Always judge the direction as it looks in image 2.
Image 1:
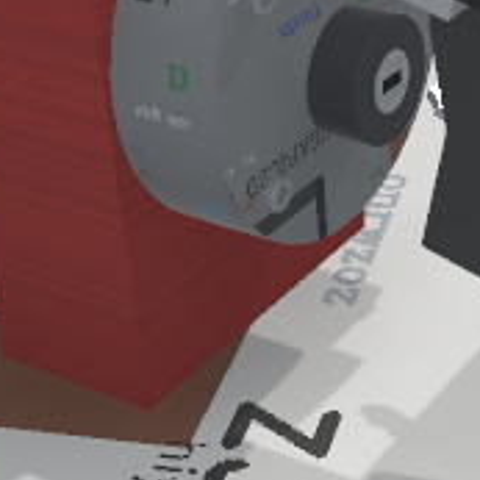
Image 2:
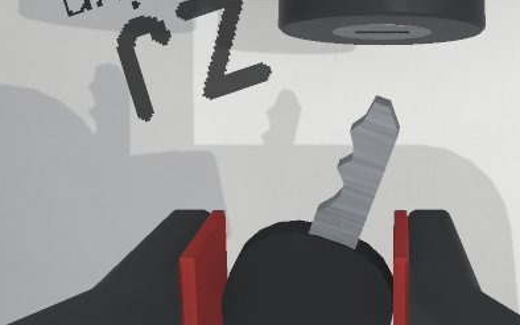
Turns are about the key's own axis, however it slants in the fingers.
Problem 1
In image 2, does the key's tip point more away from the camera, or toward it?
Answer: toward
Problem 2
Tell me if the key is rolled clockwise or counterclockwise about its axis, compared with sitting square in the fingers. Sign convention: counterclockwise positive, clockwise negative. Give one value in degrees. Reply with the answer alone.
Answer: -4
